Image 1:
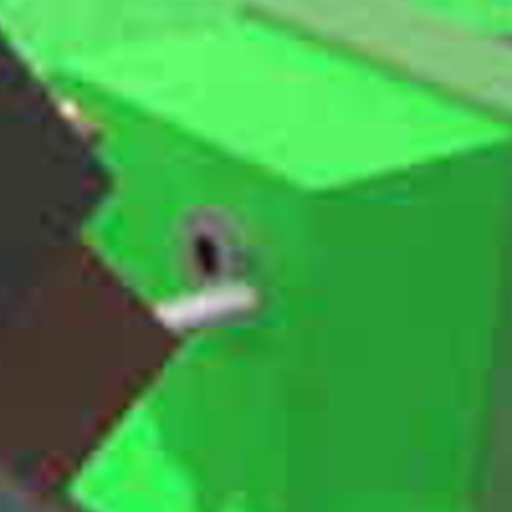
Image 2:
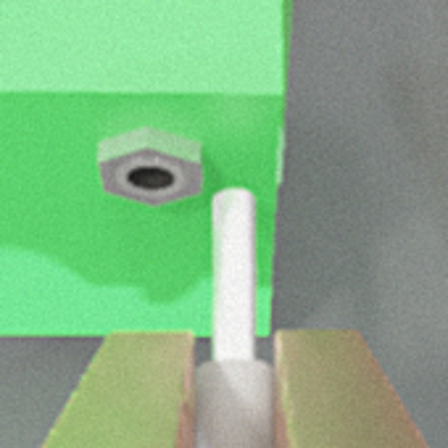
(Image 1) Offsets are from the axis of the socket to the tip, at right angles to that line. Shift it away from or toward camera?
Away
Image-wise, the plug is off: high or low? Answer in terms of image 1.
Low
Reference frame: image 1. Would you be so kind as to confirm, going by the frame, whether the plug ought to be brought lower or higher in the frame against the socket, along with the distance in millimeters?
Higher, 5 mm
